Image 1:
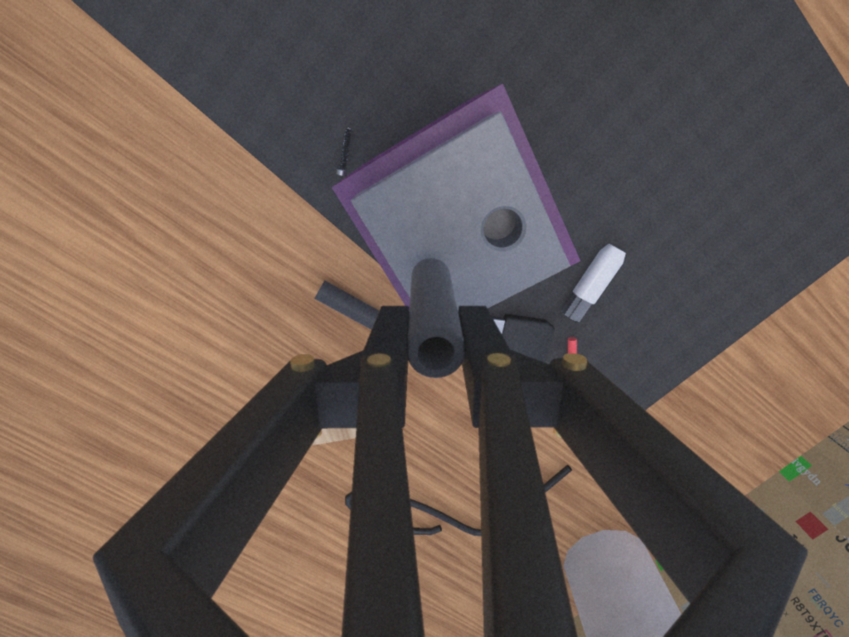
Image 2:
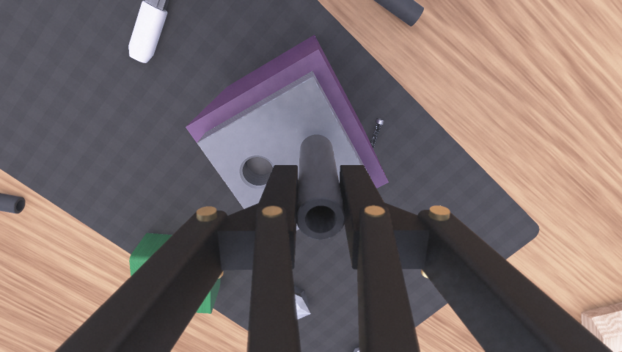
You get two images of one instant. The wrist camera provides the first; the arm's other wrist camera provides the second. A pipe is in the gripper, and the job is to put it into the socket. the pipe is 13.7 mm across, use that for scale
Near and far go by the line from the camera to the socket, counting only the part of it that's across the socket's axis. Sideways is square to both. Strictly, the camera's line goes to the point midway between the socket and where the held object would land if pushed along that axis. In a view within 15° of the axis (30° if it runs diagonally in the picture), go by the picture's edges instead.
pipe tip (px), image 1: (430, 277)
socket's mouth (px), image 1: (503, 229)
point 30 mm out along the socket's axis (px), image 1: (520, 250)
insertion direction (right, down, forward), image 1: [-0.01, -0.40, 0.92]
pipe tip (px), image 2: (316, 150)
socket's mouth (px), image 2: (257, 172)
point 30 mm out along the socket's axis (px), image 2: (248, 203)
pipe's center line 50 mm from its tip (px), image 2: (320, 207)
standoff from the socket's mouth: 10.9 mm
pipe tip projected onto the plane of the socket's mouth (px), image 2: (315, 142)
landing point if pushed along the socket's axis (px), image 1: (430, 267)

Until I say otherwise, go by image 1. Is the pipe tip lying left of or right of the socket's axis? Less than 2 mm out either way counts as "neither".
left

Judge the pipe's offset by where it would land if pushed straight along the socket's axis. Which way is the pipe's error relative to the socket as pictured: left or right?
Left

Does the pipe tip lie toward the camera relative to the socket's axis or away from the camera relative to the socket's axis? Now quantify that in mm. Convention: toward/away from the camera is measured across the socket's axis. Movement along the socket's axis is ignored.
away, 3.8 mm

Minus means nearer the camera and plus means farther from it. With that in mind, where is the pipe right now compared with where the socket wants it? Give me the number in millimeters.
+3.8 mm

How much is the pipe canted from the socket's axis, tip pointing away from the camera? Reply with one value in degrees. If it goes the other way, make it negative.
0
